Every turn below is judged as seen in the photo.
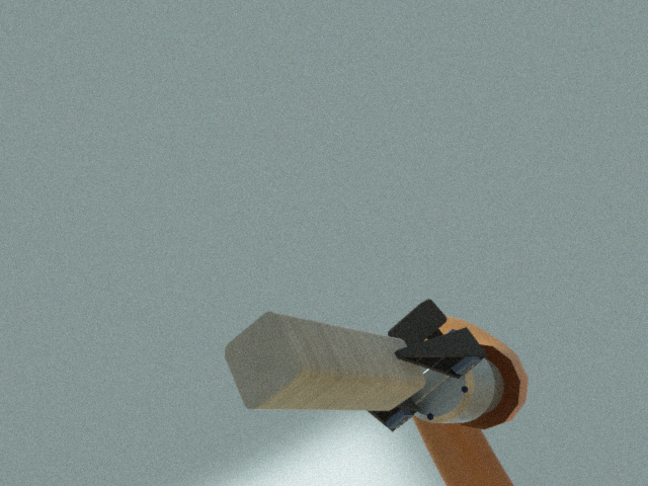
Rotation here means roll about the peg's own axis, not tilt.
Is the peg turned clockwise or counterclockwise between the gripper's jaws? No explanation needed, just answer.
clockwise

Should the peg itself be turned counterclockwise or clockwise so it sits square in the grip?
counterclockwise
